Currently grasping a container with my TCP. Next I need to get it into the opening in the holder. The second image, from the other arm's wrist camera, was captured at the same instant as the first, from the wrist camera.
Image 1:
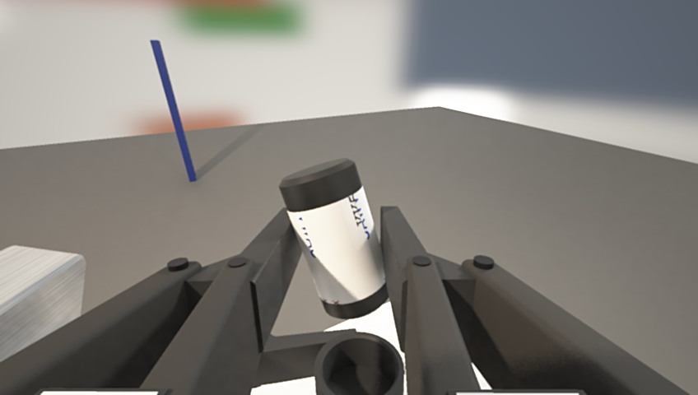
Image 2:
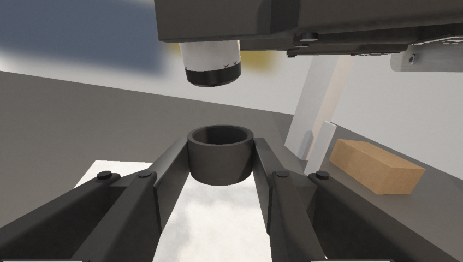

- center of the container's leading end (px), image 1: (358, 297)
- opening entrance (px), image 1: (359, 364)
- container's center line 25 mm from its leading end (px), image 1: (341, 246)
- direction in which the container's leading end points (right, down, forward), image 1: [0.29, 0.93, 0.23]
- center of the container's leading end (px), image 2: (214, 78)
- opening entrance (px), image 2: (220, 133)
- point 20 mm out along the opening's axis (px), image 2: (220, 101)
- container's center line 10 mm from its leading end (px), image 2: (212, 60)
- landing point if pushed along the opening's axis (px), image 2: (216, 133)
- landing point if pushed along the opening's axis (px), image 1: (359, 359)
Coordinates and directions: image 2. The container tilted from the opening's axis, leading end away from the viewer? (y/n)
yes
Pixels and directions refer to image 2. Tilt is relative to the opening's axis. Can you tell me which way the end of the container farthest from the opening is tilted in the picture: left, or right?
Left
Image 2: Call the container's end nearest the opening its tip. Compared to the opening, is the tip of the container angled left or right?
Right.
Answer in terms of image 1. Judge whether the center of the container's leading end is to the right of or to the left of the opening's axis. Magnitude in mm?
0.1 mm right
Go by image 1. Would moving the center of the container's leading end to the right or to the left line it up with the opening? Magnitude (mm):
0.1 mm left
